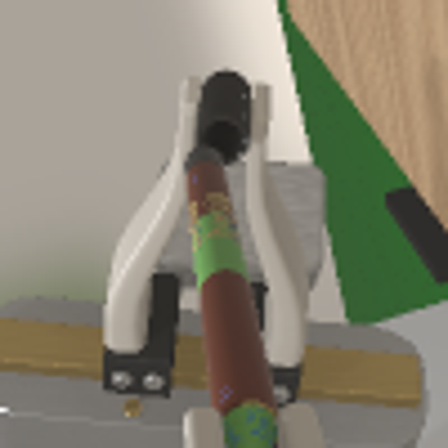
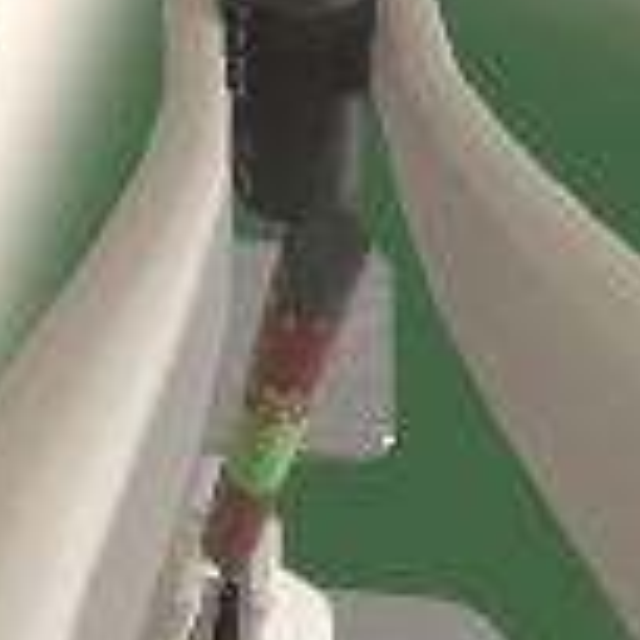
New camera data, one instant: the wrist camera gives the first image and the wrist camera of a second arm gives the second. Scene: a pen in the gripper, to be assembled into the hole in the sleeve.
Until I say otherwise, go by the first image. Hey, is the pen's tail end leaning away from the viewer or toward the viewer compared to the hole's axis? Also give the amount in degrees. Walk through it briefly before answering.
If it were straight, the pen would be seen about 24° from end-on
It's seen about 16° from end-on
Its tail end leans 24 - 16 = 8° toward the viewer, so its leading end points away from the viewer
=> 8° toward
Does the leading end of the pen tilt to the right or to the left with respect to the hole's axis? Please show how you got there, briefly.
Leading end at (203, 163)
50 mm back along its center line: (219, 259)
If it were straight, that would be at (187, 302)
The difference has a component of 27.9 px to the right
At about 6.99 px/mm, that's 27.9 / 6.99 = 4.0 mm
Its tail end leans asin(4.0 / 50) = 5° that way, so its leading end points to the left
=> Left
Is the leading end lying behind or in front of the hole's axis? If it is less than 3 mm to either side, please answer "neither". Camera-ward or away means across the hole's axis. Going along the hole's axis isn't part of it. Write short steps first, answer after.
Leading end at (203, 163), hole at (222, 140)
Gap along the axis ≈ 13.7 mm
Pushed straight in, it lands at (206, 134)
Its miss has a component of 4.5 px toward the viewer
Scale that way ≈ 4.84 px/mm
Offset = 4.5 / 4.84 = 0.9 mm
=> neither
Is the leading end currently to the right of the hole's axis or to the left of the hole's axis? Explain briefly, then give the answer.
Leading end at (203, 163), hole at (222, 140)
Gap along the axis ≈ 13.7 mm
Pushed straight in, it lands at (206, 134)
Its miss has a component of 16.1 px to the left
Scale that way ≈ 5.22 px/mm
Offset = 16.1 / 5.22 = 3.1 mm
=> Left
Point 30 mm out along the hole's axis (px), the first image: (216, 208)
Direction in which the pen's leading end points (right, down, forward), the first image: [-0.03, -0.32, 0.95]
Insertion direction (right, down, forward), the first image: [0.06, -0.45, 0.89]
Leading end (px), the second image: (327, 240)
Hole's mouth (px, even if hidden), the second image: (293, 160)
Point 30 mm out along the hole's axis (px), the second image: (288, 347)
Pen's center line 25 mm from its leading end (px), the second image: (293, 342)
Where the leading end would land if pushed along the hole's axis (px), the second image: (332, 147)
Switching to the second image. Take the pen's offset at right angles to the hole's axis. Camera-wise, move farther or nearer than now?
Nearer
